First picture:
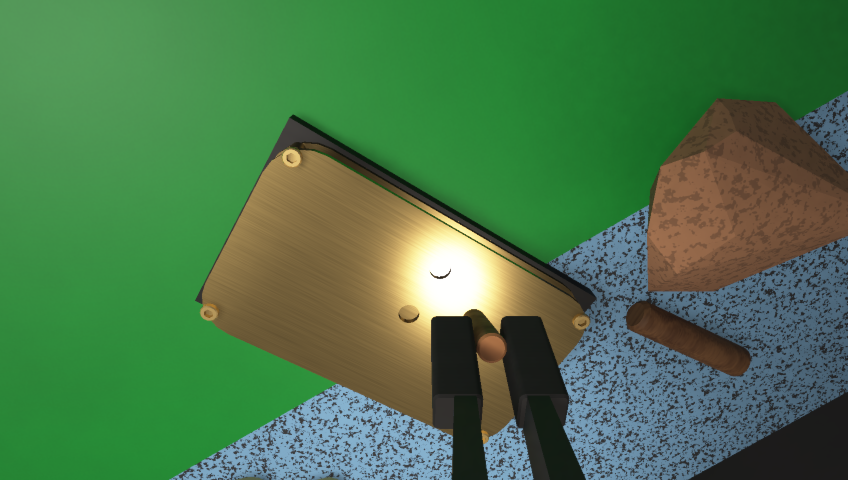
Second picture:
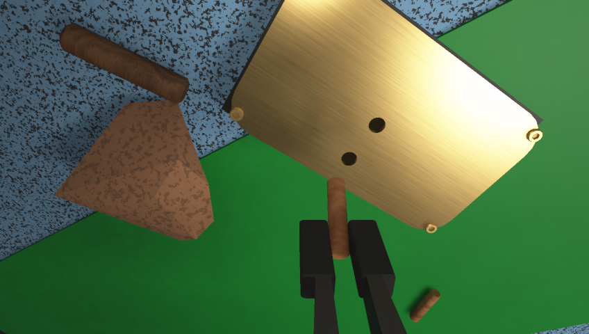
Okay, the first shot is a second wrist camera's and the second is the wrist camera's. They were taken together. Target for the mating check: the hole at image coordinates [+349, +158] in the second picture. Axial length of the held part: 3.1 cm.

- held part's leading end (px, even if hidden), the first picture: (473, 320)
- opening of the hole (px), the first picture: (440, 269)
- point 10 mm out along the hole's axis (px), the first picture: (442, 283)
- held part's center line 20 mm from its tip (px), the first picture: (484, 337)
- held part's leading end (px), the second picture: (335, 181)
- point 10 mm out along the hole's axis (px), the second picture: (351, 170)
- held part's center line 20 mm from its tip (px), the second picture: (338, 226)
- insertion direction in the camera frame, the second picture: [0.04, -0.52, 0.85]
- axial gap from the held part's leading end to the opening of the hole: 25 mm
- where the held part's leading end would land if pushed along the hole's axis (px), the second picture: (332, 151)
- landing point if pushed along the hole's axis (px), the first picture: (463, 279)
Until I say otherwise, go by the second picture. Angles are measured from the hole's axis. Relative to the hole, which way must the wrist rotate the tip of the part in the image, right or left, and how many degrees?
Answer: Left, 3.6 degrees
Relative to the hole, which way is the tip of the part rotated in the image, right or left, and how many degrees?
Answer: Right, 3.6 degrees
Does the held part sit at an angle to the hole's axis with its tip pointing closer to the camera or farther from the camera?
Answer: closer
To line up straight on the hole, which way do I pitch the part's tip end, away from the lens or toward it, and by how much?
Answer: Away from the lens, 20.1°
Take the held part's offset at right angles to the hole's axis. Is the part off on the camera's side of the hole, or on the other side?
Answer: the camera's side
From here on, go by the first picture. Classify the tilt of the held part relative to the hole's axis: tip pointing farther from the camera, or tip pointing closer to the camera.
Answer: farther
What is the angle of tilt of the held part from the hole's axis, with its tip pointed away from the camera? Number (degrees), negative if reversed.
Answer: 20.1
